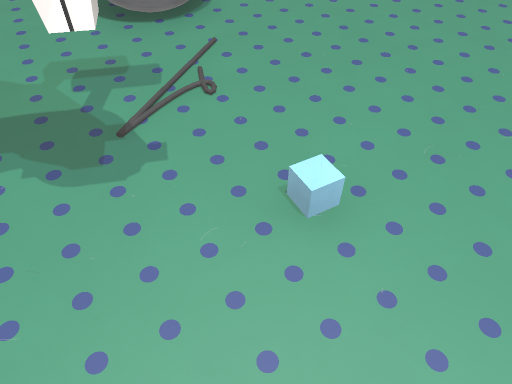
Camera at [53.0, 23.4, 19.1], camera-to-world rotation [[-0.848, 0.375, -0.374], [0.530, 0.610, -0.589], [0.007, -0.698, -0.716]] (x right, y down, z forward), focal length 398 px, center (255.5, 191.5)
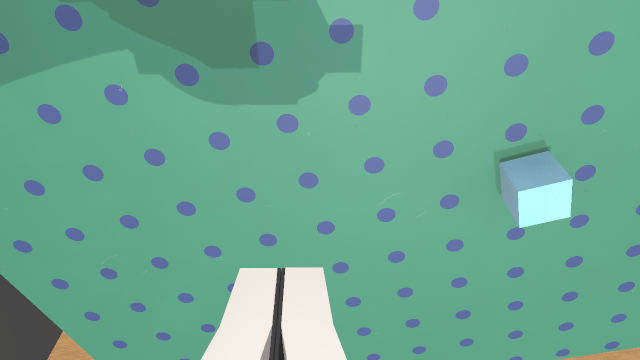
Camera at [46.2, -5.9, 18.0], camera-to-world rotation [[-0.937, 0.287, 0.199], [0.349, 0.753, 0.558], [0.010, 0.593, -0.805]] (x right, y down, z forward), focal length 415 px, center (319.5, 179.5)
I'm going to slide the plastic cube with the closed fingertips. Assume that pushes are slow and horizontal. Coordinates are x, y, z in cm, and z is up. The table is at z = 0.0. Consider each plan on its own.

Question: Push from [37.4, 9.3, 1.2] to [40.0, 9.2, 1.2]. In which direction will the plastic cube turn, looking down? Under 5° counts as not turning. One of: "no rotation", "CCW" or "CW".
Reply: CCW

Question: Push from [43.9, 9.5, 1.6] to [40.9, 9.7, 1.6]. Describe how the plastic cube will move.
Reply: It slides, and turns clockwise by about 15° (seen from above).

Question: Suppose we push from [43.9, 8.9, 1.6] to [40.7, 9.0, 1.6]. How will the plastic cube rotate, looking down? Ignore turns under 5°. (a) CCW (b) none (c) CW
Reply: c

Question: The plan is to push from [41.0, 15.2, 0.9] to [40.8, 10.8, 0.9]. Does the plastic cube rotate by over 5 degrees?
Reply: Yes.

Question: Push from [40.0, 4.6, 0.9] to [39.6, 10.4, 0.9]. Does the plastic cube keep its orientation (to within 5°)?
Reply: No

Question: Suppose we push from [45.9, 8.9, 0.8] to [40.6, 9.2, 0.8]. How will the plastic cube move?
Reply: It slides, and turns clockwise by about 15° (seen from above).

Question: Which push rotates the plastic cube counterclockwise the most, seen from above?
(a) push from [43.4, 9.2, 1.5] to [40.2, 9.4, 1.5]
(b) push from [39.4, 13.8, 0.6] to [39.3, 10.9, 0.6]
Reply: (b)
